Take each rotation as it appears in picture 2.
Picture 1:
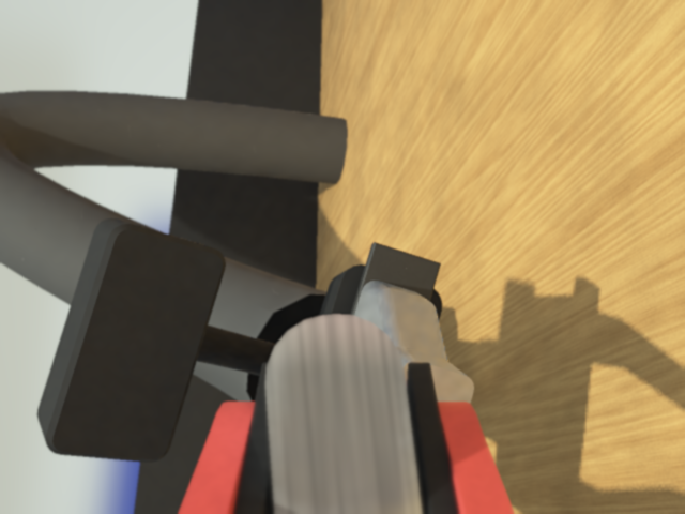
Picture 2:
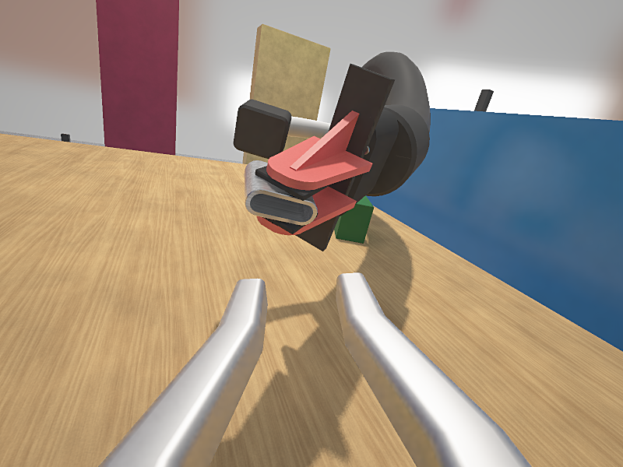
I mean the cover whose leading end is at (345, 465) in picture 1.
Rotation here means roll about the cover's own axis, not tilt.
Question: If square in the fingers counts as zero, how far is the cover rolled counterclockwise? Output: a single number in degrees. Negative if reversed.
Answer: -6
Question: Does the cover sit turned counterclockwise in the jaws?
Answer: no
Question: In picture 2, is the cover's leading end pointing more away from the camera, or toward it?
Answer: toward
